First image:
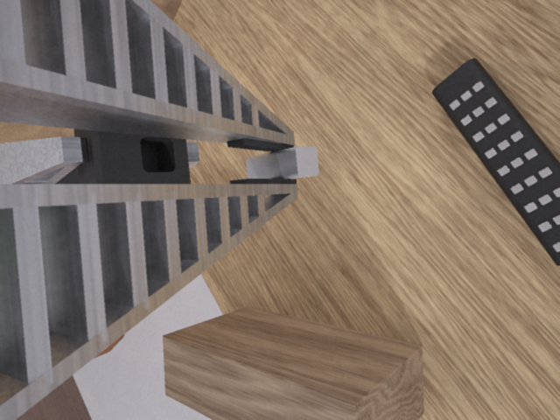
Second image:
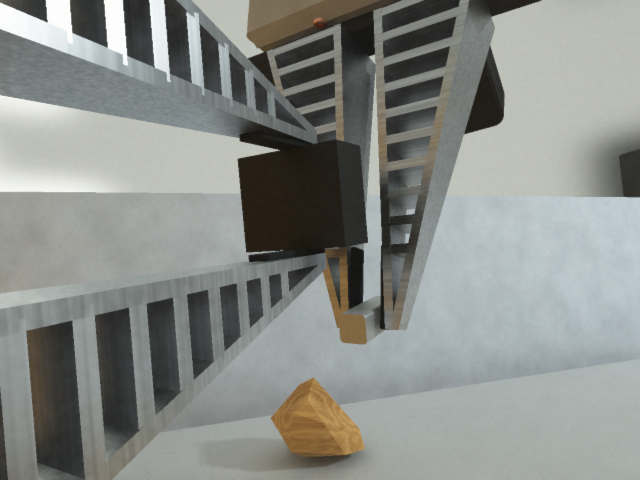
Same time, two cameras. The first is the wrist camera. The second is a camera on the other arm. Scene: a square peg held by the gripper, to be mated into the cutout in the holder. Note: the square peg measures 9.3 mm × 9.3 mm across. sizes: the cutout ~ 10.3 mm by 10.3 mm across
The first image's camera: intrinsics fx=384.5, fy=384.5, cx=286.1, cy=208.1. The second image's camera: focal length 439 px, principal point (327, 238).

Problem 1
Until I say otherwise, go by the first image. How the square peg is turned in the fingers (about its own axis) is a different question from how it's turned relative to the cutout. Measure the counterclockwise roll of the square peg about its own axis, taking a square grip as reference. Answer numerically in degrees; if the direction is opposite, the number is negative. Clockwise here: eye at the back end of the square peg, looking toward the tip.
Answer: +2
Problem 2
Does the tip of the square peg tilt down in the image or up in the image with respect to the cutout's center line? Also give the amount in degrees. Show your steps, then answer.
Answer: Tip at (257, 169)
20 mm back along its center line: (295, 163)
If it were straight, that would be at (296, 161)
The difference has a component of 1.3 px down in the image
At about 3.12 px/mm, that's 1.3 / 3.12 = 0.4 mm
Its back end leans asin(0.4 / 20) = 1° that way, so its tip points up in the image
Final answer: 1 degree up
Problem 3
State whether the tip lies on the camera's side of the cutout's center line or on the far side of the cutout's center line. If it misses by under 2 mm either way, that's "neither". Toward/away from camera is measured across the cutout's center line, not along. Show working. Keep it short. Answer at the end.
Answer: The first image: tip at (257, 169), cutout at (158, 155)
The second image: tip at (352, 329), cutout at (327, 210)
Let g be the gap along the axis, d the offset away from the first image's camera, and s the offset downward in the first image
s ≈ 12.2 mm
In the first image it looks 30.1 mm out along the axis: 0.45 g + 0.89 d - 0.1 s = 30.1
In the second image it looks 6.5 mm out along the axis: 0.49 g - 0.12 d + 0.86 s = 6.5
Solving: g = 0.4 mm, d = 35.0 mm
Final answer: far side
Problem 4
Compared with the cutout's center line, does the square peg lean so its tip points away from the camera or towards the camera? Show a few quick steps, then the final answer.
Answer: If it were straight, the square peg would be seen about 40° from end-on
It's seen about 38° from end-on
Its back end leans 40 - 38 = 2° towards the camera, so its tip points away from the camera
Final answer: away
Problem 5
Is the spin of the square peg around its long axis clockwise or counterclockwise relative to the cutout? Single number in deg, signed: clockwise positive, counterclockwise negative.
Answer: -1
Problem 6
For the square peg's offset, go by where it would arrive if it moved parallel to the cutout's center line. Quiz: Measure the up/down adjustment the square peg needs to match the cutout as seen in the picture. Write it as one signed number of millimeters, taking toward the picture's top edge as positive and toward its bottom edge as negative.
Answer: +12.2 mm
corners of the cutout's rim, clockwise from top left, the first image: (139, 137), (172, 138), (176, 171), (143, 172)
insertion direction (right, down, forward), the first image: [-0.68, 0.05, 0.73]
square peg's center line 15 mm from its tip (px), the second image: (373, 316)
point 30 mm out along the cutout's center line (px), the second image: (367, 209)
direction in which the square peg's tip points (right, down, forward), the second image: [-0.51, 0.10, -0.85]
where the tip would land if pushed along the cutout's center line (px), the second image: (351, 329)
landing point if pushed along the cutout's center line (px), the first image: (256, 169)
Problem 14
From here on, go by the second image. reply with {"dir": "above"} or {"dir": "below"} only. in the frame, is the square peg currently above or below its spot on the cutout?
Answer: {"dir": "below"}
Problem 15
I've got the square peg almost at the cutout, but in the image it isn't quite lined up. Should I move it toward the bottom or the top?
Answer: top
